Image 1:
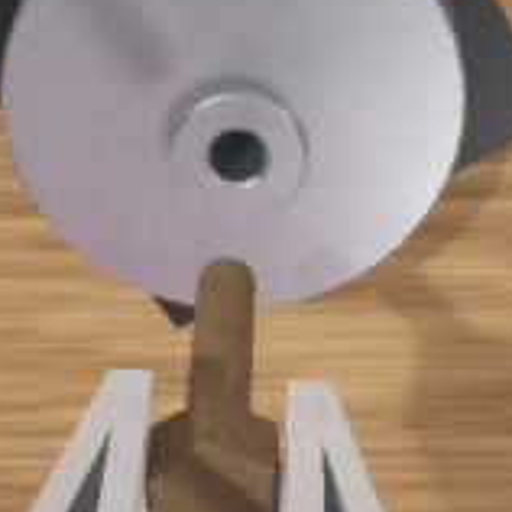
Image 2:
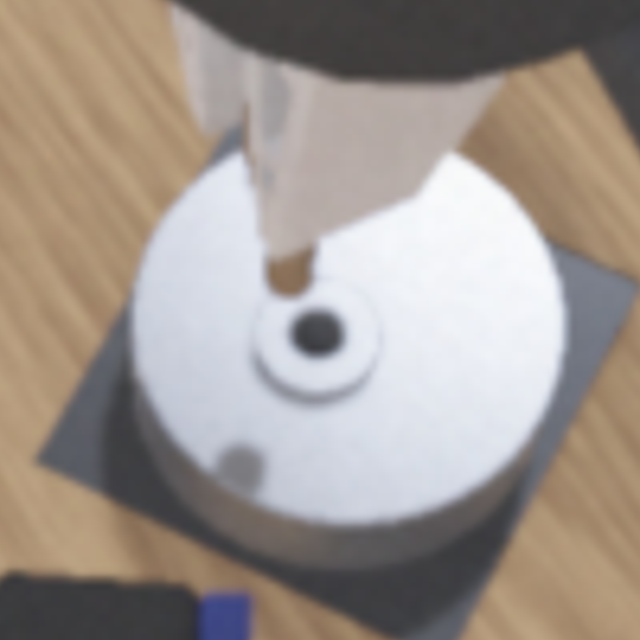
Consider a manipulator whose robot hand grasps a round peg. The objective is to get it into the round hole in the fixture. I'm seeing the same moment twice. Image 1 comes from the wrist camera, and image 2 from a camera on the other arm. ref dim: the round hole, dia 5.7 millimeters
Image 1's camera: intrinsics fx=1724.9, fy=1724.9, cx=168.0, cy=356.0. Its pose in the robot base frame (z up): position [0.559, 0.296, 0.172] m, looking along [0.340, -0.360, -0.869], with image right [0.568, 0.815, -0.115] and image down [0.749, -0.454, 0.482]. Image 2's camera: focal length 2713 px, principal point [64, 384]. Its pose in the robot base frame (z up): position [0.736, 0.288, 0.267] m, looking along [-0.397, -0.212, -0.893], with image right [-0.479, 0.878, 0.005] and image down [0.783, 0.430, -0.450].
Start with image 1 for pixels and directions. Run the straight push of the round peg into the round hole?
Not yet. Shift the round peg 4 mm towards the camera. Then slide it straight in.
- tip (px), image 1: [226, 282]
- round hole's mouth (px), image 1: [237, 159]
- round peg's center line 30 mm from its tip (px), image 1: [213, 482]
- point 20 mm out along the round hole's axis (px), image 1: [230, 260]
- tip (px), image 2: [289, 277]
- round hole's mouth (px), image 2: [317, 332]
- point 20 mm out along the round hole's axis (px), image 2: [327, 251]
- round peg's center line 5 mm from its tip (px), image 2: [291, 256]
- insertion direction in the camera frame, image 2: [0.04, 0.38, 0.92]
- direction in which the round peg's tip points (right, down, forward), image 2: [0.04, 0.38, 0.93]
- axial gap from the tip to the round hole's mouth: 17 mm
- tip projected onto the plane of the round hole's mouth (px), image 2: [282, 345]
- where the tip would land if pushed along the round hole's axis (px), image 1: [232, 194]
